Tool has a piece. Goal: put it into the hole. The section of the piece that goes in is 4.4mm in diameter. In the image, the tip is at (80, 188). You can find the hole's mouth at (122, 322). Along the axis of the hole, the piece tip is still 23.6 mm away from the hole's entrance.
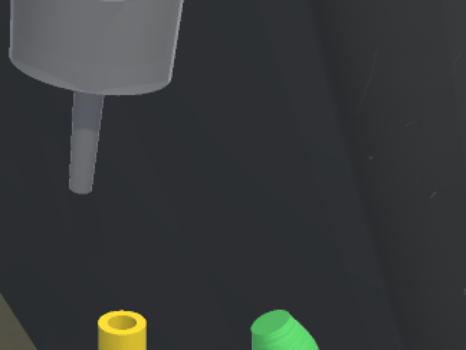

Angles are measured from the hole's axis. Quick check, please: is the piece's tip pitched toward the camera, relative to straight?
No
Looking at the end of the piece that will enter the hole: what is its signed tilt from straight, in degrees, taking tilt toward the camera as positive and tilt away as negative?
-5°
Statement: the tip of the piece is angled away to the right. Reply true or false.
false
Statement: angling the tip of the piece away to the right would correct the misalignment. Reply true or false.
true
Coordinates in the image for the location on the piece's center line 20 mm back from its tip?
(92, 52)
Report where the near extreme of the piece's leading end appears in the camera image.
(80, 193)
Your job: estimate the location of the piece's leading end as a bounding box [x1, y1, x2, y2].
[69, 183, 91, 193]
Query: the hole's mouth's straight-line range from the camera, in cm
13.9 cm
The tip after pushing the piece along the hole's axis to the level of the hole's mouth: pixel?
(84, 322)
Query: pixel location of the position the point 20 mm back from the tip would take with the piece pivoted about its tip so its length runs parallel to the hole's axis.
(75, 47)
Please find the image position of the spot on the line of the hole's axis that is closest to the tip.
(121, 188)
